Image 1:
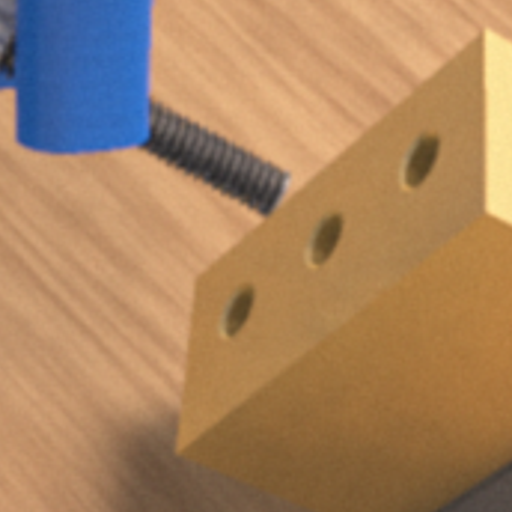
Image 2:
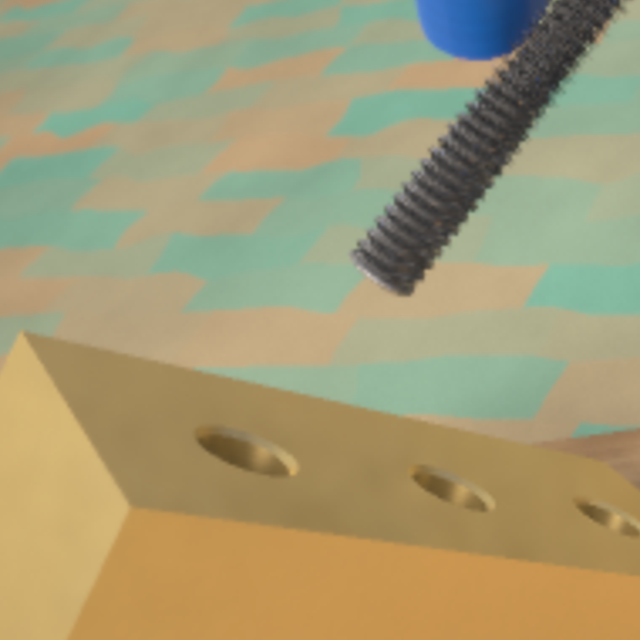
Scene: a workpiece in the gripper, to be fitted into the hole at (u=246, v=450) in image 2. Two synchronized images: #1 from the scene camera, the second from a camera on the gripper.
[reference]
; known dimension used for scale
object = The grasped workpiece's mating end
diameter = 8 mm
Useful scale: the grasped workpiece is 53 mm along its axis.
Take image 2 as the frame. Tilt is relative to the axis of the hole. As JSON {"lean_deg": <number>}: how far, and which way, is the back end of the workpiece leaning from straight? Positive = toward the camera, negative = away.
{"lean_deg": 5}

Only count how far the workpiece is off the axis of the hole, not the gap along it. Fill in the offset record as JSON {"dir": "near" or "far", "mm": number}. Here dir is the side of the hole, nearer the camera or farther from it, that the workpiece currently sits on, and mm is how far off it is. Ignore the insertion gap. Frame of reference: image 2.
{"dir": "far", "mm": 13.3}

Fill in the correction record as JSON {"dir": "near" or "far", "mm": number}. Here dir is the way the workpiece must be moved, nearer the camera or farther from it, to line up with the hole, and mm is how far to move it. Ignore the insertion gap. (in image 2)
{"dir": "near", "mm": 13.3}

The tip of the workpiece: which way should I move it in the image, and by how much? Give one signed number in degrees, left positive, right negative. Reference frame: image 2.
-12°

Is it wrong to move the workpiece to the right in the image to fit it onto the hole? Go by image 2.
Yes
